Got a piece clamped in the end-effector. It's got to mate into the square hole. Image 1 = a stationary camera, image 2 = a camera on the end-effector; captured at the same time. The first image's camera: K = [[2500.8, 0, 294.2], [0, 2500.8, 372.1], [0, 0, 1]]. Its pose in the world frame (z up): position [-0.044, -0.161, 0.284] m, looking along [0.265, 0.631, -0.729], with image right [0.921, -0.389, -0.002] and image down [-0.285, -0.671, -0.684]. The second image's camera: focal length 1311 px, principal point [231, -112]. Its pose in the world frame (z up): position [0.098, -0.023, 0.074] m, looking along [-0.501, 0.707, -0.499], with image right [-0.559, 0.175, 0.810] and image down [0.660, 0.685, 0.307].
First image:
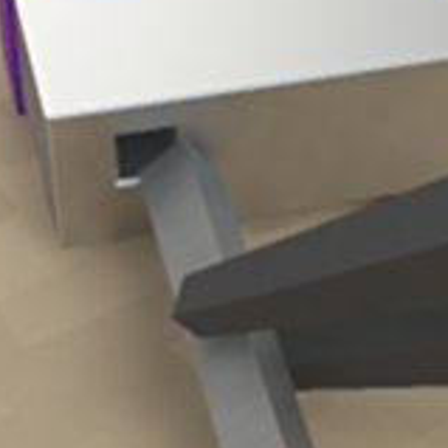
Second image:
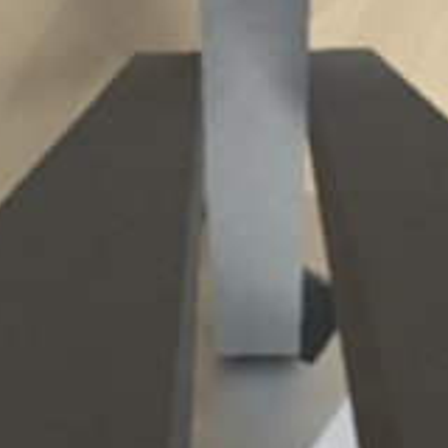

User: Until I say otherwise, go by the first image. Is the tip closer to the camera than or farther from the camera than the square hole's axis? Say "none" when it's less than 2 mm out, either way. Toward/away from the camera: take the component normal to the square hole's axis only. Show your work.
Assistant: The first image: tip at [178, 172], square hole at [148, 155]
The second image: tip at [256, 316], square hole at [298, 309]
Let g be the gap along the axis, d the offset away from the first image's camera, and s the offset to the right in the first image
s ≈ 3.9 mm
In the first image it looks 3.8 mm out along the axis: 0.68 g + 0.74 d - 0.01 s = 3.8
In the second image it looks -4.9 mm across the axis (right is positive): -0.89 d - 0.46 s = -4.9
Solving: g = 1.8 mm, d = 3.5 mm
Answer: Farther
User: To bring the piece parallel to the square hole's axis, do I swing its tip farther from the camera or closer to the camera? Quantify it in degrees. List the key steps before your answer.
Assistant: If it were straight, the piece would be seen about 43° from end-on
It's seen about 39° from end-on
Its rear end leans 43 - 39 = 4° closer to the camera, so its tip points farther from the camera
Answer: Closer, 4 degrees
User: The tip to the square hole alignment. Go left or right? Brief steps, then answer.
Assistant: Tip at [178, 172], square hole at [148, 155]
Gap along the axis ≈ 1.8 mm
Pushed straight in, it lands at [176, 164]
Its miss has a component of 24.6 px right
Scale that way ≈ 6.31 px/mm
Offset = 24.6 / 6.31 = 3.9 mm
Answer: Left
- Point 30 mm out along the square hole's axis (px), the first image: [185, 286]
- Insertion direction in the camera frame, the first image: [-0.23, -0.71, 0.67]
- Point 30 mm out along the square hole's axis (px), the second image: [285, 136]
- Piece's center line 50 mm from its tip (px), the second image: [253, 11]
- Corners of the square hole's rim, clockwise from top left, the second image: [287, 261], [356, 298], [311, 361], [240, 320]
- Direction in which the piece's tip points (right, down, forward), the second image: [0.02, 0.76, 0.65]
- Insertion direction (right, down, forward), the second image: [0.08, 0.79, 0.61]
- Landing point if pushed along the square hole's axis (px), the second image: [257, 326]
